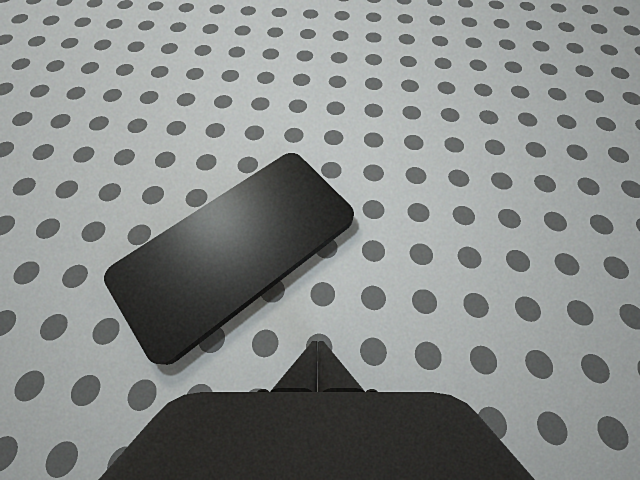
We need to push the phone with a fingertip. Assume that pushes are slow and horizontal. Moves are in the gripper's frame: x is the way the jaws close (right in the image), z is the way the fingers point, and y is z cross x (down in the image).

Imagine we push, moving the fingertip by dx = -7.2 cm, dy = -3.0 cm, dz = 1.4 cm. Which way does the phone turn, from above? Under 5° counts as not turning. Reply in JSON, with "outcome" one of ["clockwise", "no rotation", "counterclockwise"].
{"outcome": "clockwise"}

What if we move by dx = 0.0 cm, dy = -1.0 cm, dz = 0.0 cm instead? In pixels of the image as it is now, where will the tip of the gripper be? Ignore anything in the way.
[317, 331]

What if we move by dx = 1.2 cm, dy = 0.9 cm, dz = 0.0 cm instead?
[340, 367]

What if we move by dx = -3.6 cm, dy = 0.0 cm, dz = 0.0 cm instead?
[252, 350]

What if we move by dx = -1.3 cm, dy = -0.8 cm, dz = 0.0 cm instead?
[293, 336]

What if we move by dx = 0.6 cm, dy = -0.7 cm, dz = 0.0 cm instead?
[329, 339]
